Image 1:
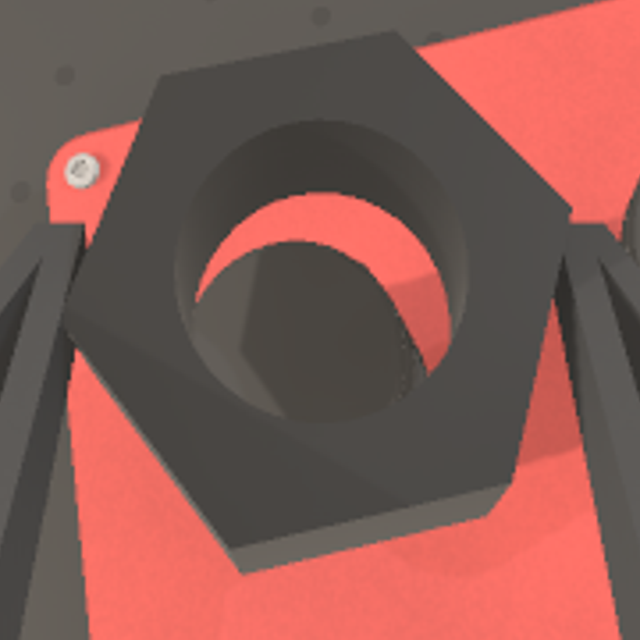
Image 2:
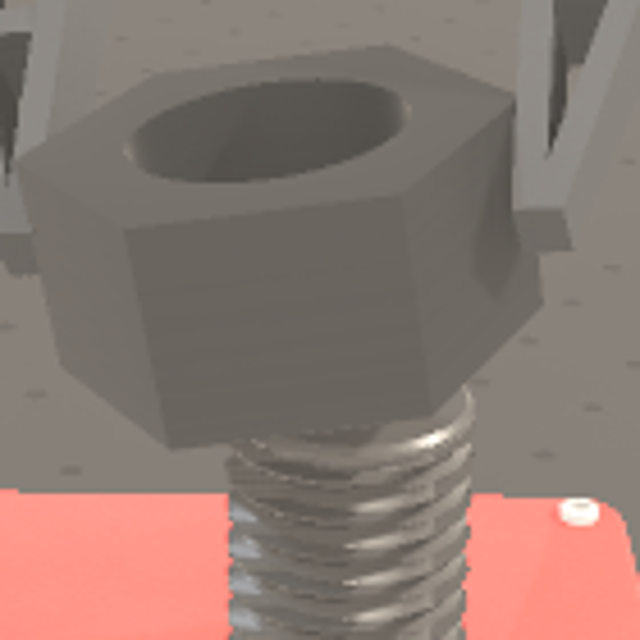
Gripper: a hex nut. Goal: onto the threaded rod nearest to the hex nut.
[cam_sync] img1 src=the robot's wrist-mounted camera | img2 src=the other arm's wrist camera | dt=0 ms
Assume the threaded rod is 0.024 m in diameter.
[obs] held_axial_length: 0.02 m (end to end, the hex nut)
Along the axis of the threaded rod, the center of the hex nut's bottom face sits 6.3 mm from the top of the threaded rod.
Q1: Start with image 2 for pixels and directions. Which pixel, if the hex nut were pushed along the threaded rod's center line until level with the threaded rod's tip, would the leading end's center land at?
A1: (302, 401)

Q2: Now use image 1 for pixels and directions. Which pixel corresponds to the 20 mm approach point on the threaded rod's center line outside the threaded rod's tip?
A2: (252, 323)

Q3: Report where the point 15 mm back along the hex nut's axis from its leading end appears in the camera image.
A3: (321, 279)

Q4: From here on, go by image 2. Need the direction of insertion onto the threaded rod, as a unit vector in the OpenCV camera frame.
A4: [-0.05, 0.89, 0.44]

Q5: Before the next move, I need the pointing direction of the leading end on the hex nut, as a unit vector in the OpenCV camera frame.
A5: [0.10, 0.87, 0.48]

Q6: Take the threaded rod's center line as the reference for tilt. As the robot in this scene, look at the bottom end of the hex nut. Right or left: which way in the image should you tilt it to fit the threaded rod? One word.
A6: left

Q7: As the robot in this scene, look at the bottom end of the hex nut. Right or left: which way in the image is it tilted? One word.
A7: right

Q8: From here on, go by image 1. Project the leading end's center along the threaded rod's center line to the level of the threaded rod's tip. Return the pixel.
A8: (330, 332)

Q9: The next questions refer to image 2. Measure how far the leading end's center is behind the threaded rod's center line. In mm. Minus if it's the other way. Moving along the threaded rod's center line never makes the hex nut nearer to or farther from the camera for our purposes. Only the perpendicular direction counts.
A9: -1

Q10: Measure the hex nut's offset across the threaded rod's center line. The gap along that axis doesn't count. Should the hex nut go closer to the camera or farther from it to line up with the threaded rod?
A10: Farther

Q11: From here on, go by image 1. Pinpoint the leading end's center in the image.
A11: (321, 321)

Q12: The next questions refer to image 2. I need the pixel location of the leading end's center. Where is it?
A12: (303, 338)

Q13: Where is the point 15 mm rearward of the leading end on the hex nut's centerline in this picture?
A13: (277, 186)

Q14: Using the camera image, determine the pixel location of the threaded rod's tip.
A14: (351, 395)

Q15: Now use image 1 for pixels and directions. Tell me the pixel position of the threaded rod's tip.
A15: (289, 358)

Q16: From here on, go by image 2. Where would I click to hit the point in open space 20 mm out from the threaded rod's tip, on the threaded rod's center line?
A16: (354, 192)

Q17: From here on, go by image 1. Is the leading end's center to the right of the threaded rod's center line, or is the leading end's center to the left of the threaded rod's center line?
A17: right

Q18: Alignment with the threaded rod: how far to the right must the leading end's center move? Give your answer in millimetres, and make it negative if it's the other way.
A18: -4
